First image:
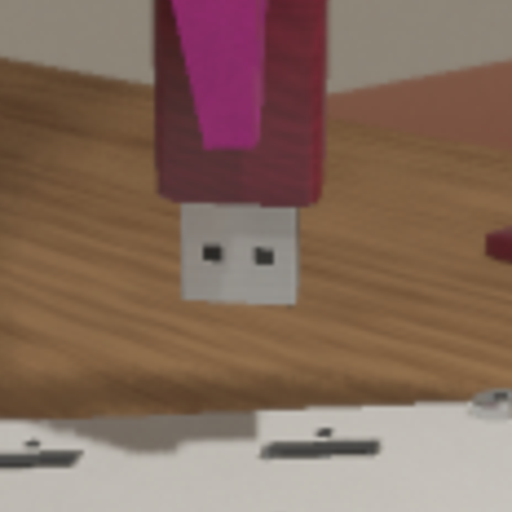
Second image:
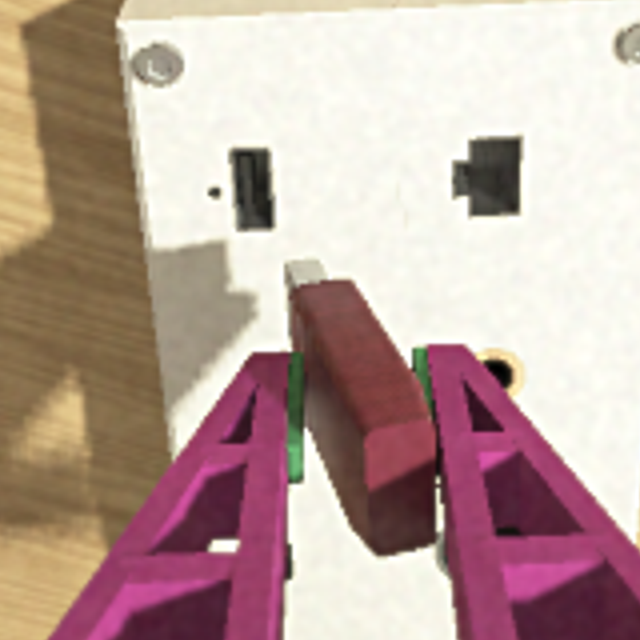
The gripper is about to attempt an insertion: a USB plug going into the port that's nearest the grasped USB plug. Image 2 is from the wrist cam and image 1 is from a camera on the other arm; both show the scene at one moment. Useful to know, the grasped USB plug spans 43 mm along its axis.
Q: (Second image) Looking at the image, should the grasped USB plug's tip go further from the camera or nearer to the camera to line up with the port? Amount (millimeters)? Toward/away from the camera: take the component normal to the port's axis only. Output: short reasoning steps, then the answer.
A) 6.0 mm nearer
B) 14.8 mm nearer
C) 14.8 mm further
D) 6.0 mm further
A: The second image: leading end at (303, 302), port at (253, 189)
The first image: leading end at (240, 294), port at (320, 449)
Let g be the gap along the axis, d the offset away from the second image's camera, and s the offset to the right in the second image
s ≈ 7.3 mm
In the second image it looks 13.7 mm out along the axis: 0.44 g + 0.89 d - 0.04 s = 13.7
In the first image it looks 16.9 mm out along the axis: 0.95 g + 0.07 d - 0.31 s = 16.9
Solving: g = 19.7 mm, d = 6.0 mm
Answer: A

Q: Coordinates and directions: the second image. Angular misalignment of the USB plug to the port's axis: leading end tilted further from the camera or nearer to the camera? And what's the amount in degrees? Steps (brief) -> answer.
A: Leading end at (303, 302)
30 mm back along its center line: (365, 419)
If it were straight, that would be at (303, 455)
The difference has a component of 30.9 px nearer to the camera
At about 7.8 px/mm, that's 30.9 / 7.8 = 4.0 mm
Its back end leans asin(4.0 / 30) = 8° that way, so its leading end points further from the camera
Answer: 8° further

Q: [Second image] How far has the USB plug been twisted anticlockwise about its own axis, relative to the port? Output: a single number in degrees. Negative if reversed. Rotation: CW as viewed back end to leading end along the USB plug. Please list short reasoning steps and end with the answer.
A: Across its leading end, its midline runs from (286, 304) to (320, 299)
Matched to the port, that would run from (286, 304) to (320, 299)
So it's rolled about 0°
Answer: 0

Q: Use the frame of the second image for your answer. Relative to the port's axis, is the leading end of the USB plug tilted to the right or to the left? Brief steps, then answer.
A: Leading end at (303, 302)
30 mm back along its center line: (365, 419)
If it were straight, that would be at (303, 455)
The difference has a component of 60.2 px to the right
At about 9.62 px/mm, that's 60.2 / 9.62 = 6.3 mm
Its back end leans asin(6.3 / 30) = 12° that way, so its leading end points to the left
Answer: Left

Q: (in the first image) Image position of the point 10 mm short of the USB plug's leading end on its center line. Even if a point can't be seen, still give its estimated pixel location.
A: (240, 207)

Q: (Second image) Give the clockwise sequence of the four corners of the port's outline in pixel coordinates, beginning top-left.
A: (232, 150), (267, 148), (273, 227), (239, 229)

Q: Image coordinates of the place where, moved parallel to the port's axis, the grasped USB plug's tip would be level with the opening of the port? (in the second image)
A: (303, 228)

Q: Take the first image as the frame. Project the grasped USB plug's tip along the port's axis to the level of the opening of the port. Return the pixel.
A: (255, 471)
